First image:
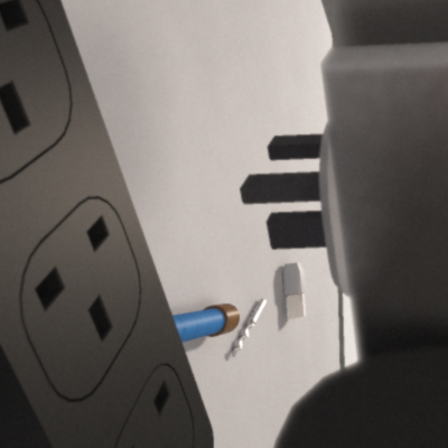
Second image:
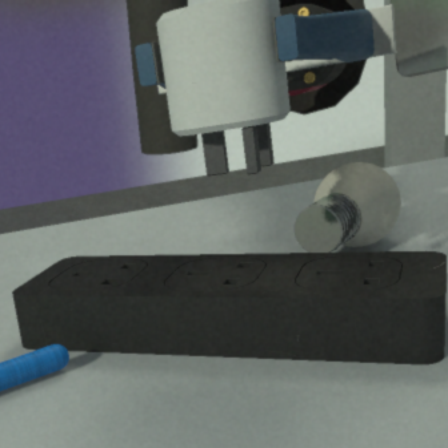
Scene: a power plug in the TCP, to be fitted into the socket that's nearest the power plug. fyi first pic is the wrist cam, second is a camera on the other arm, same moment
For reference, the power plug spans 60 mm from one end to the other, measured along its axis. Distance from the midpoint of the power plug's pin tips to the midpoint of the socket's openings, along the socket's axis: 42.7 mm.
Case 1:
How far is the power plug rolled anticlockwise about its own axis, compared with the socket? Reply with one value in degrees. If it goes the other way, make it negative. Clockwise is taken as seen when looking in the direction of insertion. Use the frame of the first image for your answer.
0
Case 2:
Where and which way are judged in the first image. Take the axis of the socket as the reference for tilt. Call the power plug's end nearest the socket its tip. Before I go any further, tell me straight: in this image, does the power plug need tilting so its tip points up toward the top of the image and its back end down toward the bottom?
No
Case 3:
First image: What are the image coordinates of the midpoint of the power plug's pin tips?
(265, 203)
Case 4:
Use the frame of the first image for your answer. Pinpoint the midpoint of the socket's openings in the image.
(90, 292)
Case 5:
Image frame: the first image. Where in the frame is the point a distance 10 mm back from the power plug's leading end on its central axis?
(307, 201)
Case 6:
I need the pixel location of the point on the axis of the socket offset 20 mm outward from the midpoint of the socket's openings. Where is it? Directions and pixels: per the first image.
(175, 282)
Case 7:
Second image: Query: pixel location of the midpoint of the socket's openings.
(215, 272)
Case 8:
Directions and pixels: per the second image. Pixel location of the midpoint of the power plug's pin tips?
(236, 172)
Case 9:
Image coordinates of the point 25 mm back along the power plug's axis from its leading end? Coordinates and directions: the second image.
(228, 105)
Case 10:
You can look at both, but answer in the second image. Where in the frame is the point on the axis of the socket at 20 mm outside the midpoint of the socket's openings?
(211, 226)
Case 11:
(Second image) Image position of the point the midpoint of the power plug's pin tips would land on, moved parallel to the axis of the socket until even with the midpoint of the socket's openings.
(244, 278)
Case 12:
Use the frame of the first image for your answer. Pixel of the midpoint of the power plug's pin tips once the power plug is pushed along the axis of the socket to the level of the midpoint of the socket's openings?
(83, 226)
